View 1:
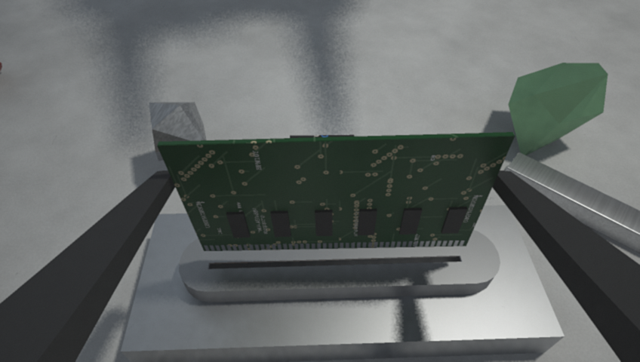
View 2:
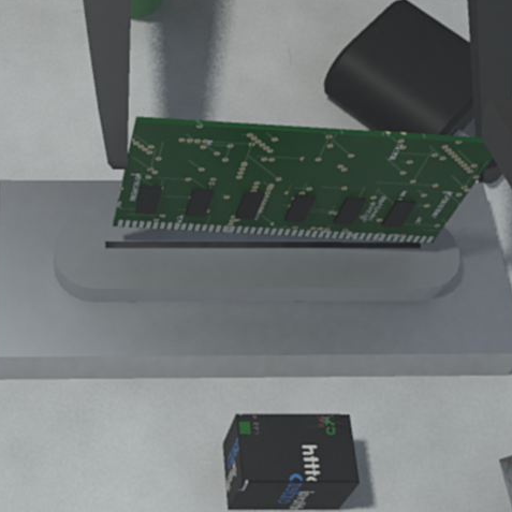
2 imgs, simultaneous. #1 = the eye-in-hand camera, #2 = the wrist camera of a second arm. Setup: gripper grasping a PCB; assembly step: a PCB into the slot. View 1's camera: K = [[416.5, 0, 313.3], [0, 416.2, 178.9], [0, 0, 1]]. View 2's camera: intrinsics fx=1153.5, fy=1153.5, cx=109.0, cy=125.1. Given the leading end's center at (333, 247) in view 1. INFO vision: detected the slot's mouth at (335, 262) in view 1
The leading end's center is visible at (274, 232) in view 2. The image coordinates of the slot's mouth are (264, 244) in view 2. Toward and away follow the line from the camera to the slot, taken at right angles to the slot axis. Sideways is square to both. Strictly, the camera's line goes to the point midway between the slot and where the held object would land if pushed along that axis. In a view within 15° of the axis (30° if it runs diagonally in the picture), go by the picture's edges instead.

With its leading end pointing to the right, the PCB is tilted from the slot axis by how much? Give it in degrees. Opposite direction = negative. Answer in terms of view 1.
2

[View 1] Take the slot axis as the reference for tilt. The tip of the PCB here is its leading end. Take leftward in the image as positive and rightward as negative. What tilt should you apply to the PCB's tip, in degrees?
2°

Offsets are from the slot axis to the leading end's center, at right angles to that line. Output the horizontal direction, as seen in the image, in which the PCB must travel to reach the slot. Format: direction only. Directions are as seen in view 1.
right

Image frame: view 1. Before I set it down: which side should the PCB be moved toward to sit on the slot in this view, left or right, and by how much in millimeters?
Right, 1.1 millimeters

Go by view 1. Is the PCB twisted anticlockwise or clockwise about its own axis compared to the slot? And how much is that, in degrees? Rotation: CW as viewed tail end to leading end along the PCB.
2° clockwise
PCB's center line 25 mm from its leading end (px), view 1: (333, 204)
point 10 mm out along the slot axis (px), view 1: (336, 247)
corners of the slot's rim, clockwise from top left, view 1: (214, 263), (454, 256), (456, 261), (213, 268)
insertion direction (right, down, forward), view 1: [0.00, 0.66, 0.75]
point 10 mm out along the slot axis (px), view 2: (271, 227)
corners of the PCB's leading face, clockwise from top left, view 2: (120, 222), (423, 238), (424, 243), (120, 227)
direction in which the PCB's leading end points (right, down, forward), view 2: [-0.11, 0.56, 0.82]
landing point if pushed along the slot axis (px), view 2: (268, 247)
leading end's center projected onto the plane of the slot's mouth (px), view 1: (332, 259)

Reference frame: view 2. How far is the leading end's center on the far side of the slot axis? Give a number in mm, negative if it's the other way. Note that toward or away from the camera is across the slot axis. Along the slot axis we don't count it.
-0.5

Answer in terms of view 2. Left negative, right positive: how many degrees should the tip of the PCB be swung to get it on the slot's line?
2°

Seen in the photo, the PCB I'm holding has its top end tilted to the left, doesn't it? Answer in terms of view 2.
No

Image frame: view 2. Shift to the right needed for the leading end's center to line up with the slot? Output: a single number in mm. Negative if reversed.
-1.3

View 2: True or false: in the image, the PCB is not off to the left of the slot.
True
